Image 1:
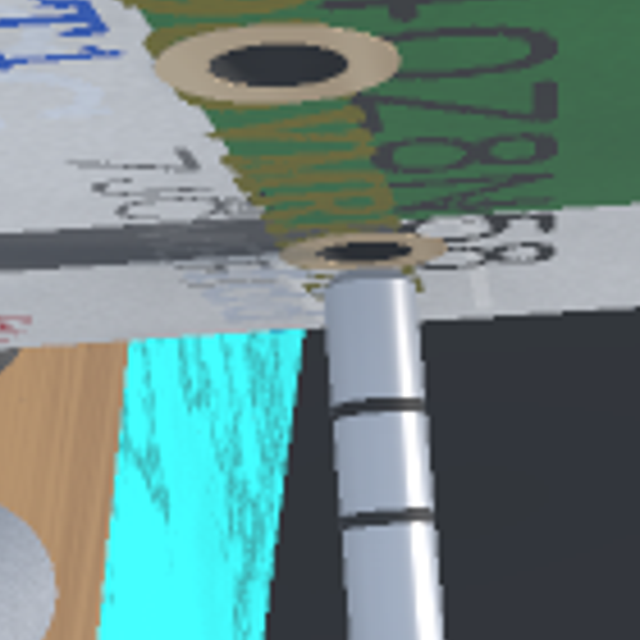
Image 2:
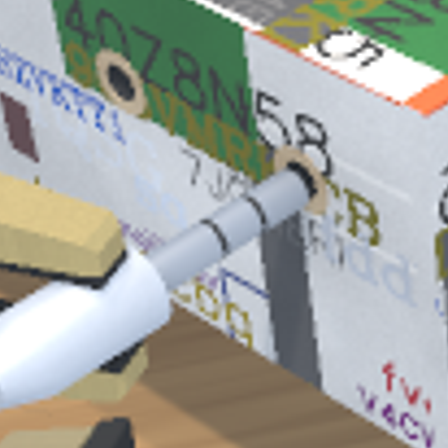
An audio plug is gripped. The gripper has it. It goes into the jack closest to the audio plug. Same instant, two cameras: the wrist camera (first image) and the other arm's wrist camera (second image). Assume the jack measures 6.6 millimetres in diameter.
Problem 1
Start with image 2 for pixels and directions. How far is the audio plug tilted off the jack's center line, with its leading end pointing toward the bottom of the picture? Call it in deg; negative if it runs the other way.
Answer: +1
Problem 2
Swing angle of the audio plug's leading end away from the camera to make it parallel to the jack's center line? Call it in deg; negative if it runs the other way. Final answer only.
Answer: -1
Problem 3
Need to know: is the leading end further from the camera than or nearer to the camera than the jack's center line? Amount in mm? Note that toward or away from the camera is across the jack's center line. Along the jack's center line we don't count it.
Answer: 1 mm nearer
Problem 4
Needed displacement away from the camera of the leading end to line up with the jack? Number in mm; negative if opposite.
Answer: +1
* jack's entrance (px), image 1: [364, 252]
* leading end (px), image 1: [368, 274]
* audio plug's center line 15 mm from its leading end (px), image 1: [385, 491]
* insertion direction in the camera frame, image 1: [-0.06, -1.00, 0.05]
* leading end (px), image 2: [297, 185]
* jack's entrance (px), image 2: [301, 180]
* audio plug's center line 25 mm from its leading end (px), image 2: [167, 267]
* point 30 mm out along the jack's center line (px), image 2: [144, 281]
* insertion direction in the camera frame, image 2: [0.63, -0.48, 0.62]
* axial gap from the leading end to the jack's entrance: 1 mm
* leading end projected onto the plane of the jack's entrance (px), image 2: [304, 181]
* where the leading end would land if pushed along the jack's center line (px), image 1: [367, 254]
